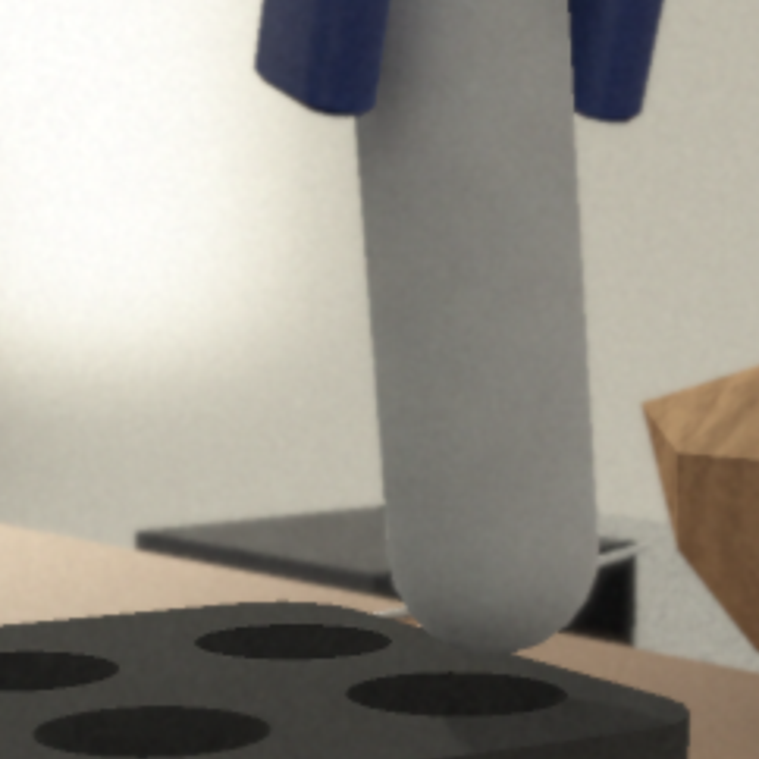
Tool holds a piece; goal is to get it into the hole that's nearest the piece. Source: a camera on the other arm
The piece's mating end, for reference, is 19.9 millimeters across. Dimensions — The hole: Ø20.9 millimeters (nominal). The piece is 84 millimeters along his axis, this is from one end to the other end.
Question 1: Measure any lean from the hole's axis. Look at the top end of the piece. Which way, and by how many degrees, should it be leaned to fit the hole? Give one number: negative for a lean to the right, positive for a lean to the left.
-4°
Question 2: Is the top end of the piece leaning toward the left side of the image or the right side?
Left side
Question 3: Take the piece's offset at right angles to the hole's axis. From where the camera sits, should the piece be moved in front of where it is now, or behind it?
in front
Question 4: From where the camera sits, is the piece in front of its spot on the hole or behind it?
behind
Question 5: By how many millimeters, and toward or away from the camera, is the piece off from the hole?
3 mm away from the camera.
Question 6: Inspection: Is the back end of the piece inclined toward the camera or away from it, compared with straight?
The back end is inclined 2° toward the camera.
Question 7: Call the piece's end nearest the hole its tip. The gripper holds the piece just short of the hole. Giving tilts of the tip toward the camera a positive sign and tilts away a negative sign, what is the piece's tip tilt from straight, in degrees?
-2°
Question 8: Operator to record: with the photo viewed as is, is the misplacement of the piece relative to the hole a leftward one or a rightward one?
Rightward
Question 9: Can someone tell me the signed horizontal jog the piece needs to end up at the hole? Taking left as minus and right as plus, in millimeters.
-4 mm
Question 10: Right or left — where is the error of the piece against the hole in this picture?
Right
